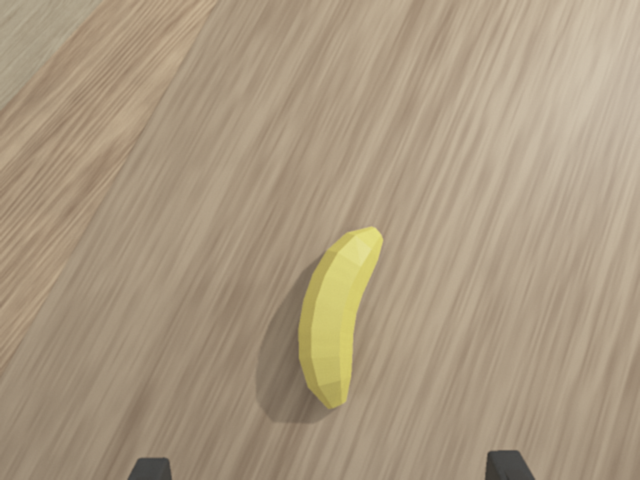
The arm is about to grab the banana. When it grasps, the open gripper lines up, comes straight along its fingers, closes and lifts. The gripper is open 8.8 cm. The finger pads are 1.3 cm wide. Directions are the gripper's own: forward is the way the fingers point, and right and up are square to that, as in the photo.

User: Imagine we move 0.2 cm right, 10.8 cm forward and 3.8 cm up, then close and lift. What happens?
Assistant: The fingers miss it, and close on air.
